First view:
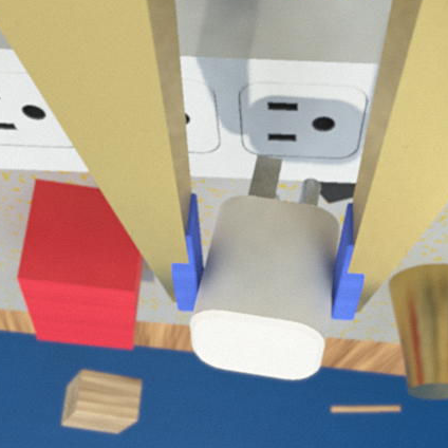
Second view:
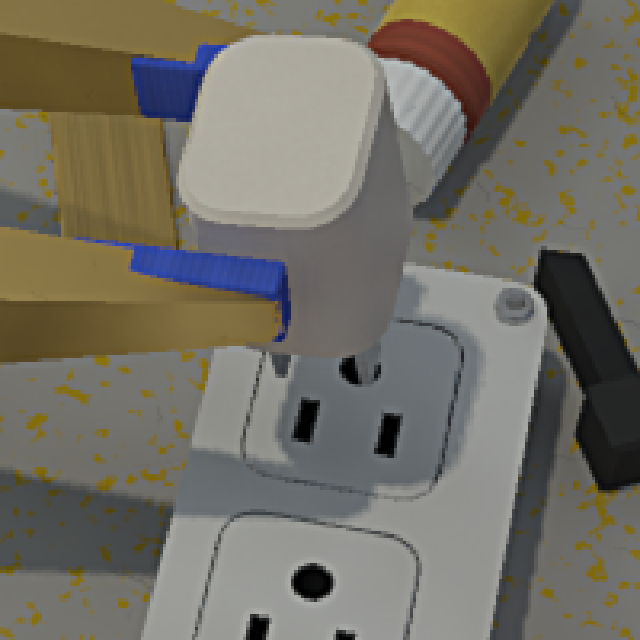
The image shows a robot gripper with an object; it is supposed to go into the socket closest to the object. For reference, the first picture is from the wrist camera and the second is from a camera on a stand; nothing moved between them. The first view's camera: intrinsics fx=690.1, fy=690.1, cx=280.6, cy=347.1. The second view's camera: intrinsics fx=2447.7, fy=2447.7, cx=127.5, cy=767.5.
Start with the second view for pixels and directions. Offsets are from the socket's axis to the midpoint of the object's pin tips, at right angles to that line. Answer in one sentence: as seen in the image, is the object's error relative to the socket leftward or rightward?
Its error is leftward.
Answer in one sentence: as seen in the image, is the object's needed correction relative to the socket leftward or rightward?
Its needed correction is rightward.
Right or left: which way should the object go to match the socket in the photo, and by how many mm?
Right, 3.5 mm
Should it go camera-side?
No.
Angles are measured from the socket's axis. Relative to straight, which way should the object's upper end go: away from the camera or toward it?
Its upper end should go away from the camera.
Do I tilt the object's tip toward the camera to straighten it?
Yes.
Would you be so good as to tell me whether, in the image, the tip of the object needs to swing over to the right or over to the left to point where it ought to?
It needs to swing 11° over to the left.
